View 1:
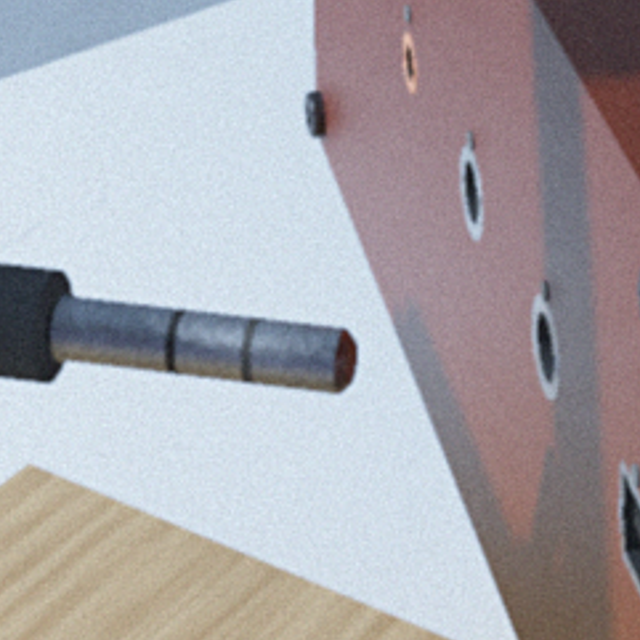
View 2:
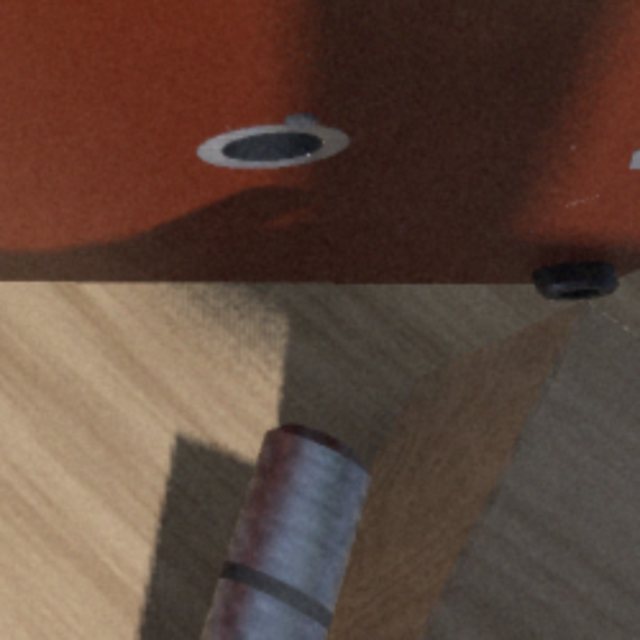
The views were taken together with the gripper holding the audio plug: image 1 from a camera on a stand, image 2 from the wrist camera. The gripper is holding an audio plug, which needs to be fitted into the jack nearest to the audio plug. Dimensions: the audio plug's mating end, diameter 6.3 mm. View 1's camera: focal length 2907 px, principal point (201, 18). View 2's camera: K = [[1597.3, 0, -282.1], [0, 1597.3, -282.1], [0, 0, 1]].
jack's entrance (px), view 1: (546, 347)
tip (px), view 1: (352, 362)
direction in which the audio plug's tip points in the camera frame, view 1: [0.95, 0.08, -0.31]
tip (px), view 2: (321, 441)
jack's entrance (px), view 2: (272, 146)
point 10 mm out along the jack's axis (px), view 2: (300, 299)
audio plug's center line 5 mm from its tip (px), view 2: (297, 521)
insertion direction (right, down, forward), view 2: [0.00, -0.85, 0.53]
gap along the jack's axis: 19 mm
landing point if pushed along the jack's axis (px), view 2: (268, 144)
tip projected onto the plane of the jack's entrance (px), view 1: (545, 341)
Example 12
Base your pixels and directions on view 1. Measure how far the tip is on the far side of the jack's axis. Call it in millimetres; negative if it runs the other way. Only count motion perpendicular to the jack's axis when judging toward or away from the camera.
0
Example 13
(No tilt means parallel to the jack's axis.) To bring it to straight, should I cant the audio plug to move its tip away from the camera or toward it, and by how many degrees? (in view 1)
Tip away from the camera, 24.1°
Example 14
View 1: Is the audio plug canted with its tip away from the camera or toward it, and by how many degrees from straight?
Tip toward the camera, 24.1°
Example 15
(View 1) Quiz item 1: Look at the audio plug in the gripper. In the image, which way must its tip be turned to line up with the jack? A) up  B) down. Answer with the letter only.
A
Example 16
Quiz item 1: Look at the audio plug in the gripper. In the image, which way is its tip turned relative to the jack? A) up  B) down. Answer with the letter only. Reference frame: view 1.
B
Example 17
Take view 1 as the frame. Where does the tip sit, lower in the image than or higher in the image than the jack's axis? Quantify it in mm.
1 mm higher
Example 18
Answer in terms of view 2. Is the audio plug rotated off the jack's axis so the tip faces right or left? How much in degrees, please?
26.1° right
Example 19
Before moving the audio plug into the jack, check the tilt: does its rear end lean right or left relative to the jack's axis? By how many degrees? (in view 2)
26.1° left
